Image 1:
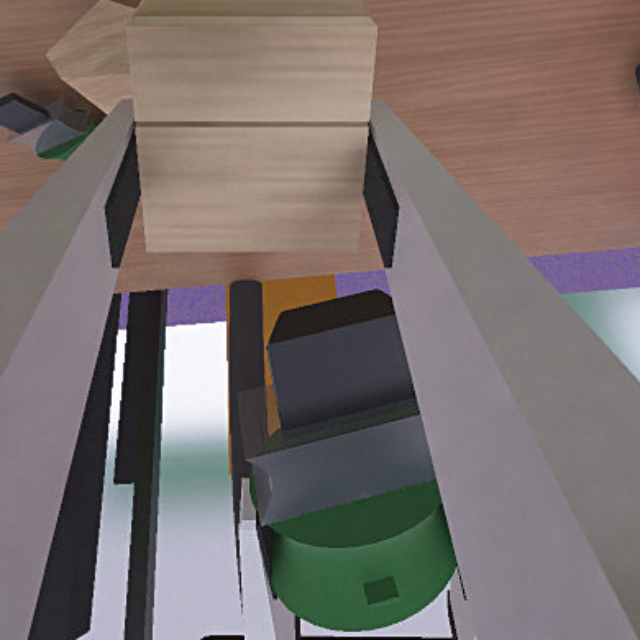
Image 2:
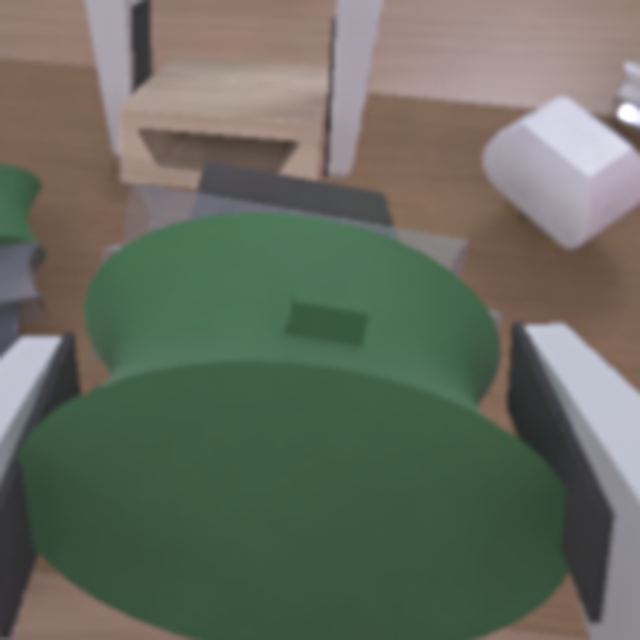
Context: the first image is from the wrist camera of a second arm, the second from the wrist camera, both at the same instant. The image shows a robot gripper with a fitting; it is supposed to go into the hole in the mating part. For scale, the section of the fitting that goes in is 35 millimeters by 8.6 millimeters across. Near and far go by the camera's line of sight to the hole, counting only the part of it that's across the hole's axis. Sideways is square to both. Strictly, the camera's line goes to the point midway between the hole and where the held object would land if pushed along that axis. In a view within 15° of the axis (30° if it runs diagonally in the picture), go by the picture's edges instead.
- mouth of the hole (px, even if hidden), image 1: [251, 224]
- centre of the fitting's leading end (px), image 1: [334, 313]
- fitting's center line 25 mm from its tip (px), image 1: [343, 386]
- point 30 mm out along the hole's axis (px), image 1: [251, 323]
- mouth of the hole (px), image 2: [217, 153]
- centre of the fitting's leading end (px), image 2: [291, 196]
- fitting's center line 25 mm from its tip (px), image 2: [292, 249]
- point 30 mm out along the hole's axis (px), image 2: [184, 203]
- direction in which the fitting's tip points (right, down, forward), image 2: [-0.02, -0.36, 0.93]
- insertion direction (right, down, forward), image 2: [0.13, -0.36, 0.92]
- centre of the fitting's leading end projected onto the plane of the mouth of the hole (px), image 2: [307, 155]
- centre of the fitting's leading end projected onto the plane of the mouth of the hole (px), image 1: [341, 228]
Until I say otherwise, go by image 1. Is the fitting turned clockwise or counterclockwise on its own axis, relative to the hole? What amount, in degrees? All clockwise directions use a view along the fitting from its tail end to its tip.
8.5° clockwise
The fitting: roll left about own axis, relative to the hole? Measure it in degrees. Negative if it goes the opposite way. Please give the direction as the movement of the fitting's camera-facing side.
-8.5
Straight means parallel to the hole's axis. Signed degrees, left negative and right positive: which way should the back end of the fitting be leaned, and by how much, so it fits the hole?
-8.4°
